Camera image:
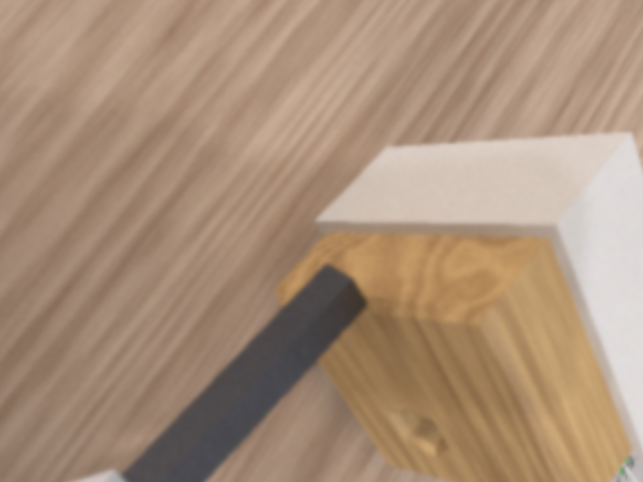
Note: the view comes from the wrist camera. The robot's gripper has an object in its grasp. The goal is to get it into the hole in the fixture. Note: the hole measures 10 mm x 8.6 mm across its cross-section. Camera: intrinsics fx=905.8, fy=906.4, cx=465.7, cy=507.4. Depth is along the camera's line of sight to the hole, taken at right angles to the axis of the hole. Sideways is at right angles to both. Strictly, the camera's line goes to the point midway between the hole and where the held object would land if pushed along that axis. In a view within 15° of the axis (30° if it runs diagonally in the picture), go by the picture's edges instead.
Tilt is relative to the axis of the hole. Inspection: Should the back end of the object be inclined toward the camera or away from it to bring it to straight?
The back end should be inclined 3° toward the camera.
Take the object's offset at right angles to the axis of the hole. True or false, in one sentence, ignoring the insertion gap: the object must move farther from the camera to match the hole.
True, it must move farther from the camera.
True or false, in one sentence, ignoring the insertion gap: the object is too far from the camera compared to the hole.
False, it is not too far from the camera.
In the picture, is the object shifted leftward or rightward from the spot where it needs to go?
It's shifted leftward.
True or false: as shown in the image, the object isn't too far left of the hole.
False
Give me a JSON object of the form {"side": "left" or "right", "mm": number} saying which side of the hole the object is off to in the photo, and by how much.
{"side": "left", "mm": 22}
